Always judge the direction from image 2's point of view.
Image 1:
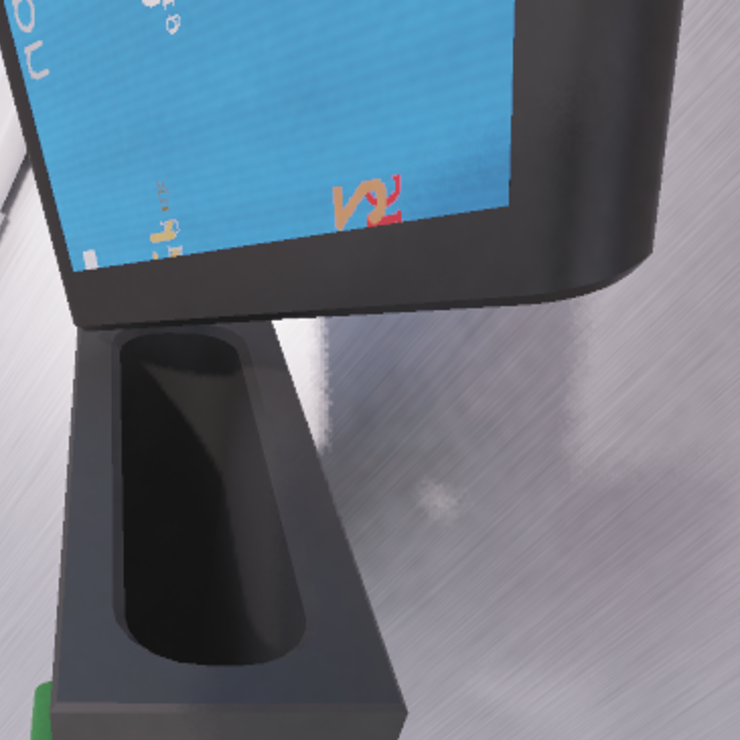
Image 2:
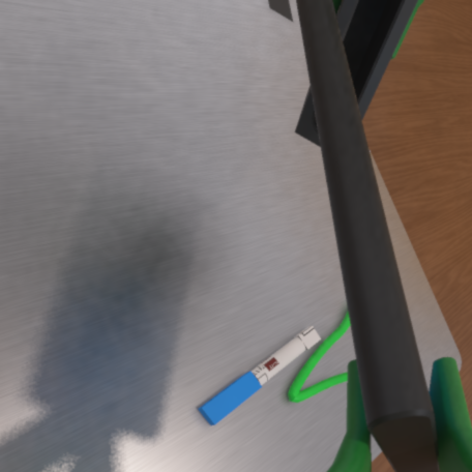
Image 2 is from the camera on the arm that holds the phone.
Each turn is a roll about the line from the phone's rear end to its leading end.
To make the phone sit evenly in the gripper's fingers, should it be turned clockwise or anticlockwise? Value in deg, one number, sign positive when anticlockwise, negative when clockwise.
-10
